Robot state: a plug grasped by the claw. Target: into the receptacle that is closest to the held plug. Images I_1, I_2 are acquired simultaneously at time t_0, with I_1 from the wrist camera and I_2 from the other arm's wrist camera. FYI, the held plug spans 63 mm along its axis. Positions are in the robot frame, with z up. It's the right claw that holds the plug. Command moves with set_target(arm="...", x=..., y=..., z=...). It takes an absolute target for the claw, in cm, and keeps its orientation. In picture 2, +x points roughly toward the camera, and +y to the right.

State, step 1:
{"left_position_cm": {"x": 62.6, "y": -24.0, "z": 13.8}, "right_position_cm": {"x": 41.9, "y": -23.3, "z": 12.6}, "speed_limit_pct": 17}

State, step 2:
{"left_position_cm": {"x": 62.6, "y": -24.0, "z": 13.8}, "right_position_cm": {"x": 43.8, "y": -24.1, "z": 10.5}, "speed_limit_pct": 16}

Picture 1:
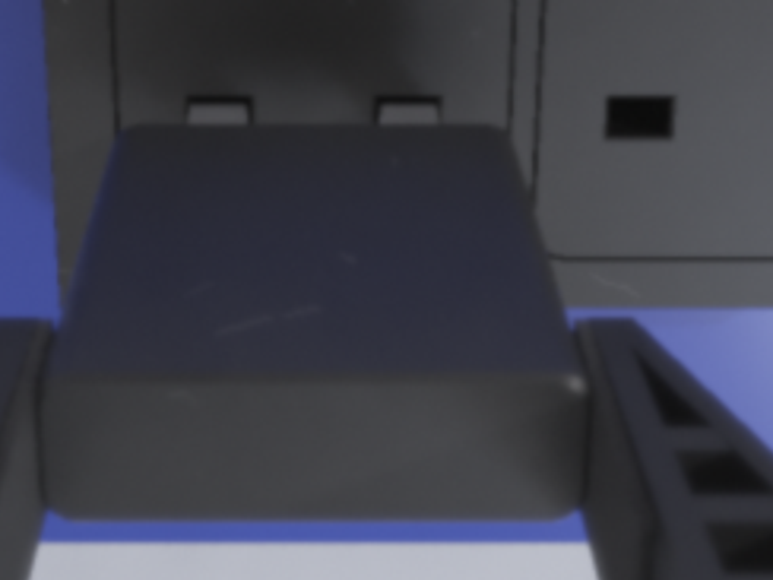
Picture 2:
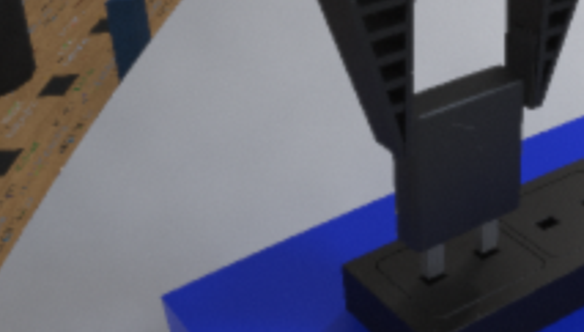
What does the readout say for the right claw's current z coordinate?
10.5 cm
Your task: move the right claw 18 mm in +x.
set_target(arm="right", x=45.6, y=-24.1, z=10.5)
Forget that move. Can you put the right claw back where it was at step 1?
set_target(arm="right", x=41.9, y=-23.3, z=12.6)
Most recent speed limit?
16%
